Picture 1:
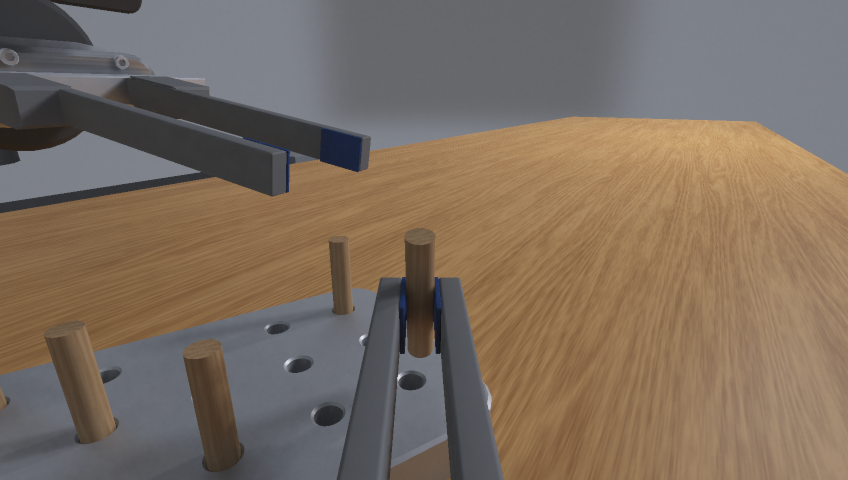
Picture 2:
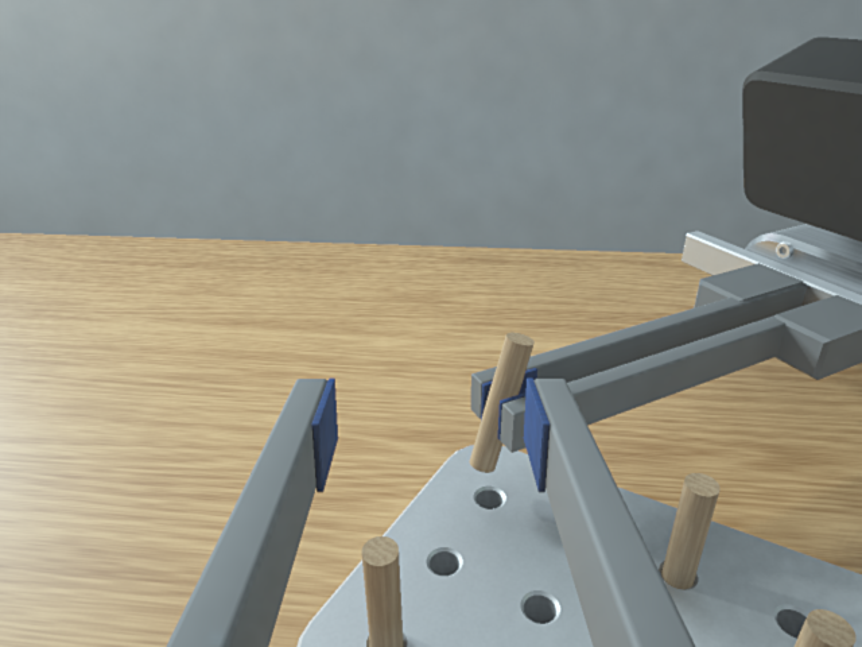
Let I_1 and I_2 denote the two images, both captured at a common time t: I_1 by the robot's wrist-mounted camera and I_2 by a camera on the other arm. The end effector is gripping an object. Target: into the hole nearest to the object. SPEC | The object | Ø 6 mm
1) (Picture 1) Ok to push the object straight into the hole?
No. Tilt the object's back end 15 deg further from the camera, pivoting on its lower end. Shift the object 2 mm to the left and 1 mm nearer to the camera. Then guide it straight in.
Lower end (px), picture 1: [420, 348]
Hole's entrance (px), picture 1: [410, 380]
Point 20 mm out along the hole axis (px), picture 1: [410, 306]
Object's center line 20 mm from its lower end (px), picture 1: [420, 282]
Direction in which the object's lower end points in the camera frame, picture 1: [0.00, 0.83, 0.56]
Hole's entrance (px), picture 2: [489, 497]
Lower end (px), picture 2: [482, 464]
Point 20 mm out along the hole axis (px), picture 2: [492, 428]
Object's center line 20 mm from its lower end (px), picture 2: [505, 387]
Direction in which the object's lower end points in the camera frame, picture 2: [-0.22, 0.90, 0.37]
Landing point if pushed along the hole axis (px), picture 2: [481, 492]
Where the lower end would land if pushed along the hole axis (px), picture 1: [420, 377]
